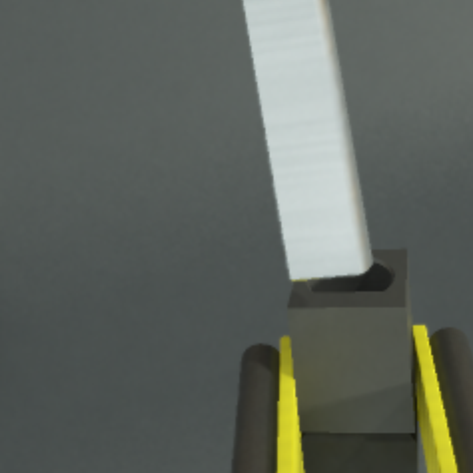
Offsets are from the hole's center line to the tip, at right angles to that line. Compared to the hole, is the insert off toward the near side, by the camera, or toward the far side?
Toward the near side, 12.2 mm.
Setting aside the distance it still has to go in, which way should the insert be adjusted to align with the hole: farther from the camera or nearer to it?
Farther
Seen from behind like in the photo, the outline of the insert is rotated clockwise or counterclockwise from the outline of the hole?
clockwise
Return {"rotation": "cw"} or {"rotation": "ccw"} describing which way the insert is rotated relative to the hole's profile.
{"rotation": "cw"}
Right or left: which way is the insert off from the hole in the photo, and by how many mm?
Left, 2.2 mm
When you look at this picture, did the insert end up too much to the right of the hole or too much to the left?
left
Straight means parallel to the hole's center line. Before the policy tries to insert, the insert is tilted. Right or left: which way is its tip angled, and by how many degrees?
Right, 5 degrees
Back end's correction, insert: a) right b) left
a
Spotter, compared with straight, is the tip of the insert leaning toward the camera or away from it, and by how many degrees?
Toward the camera, 10°
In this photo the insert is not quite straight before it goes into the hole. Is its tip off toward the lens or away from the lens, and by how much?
Toward the lens, 10°
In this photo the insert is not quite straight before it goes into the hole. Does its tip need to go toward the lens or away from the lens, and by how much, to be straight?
Away from the lens, 10°
